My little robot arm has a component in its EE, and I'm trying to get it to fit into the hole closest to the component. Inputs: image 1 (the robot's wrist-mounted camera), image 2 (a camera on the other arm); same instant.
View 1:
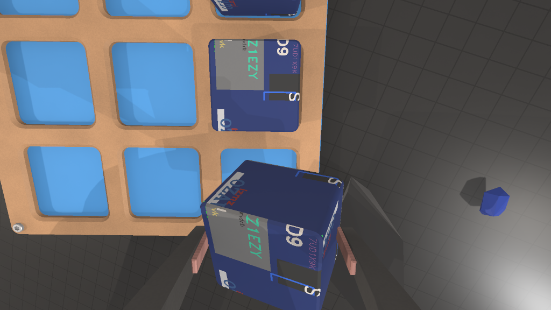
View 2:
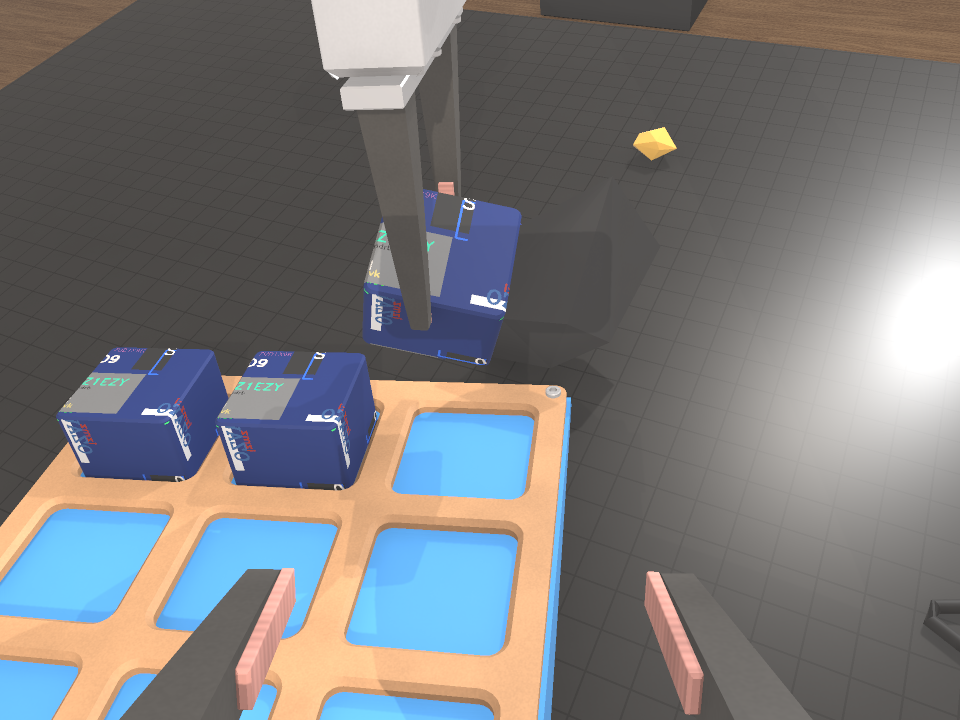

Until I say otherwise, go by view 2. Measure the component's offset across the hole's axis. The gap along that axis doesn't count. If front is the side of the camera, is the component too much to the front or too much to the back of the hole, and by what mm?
Too much to the back, 20.5 mm.

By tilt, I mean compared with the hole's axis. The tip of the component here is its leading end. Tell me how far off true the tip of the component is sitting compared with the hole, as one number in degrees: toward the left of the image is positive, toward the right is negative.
9°

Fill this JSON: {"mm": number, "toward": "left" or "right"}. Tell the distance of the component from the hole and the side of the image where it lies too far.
{"mm": 4.4, "toward": "left"}

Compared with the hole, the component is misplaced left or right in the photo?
Left

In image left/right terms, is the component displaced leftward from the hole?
Yes

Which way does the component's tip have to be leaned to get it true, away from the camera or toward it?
Toward

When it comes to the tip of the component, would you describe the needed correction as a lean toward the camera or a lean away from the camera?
Toward
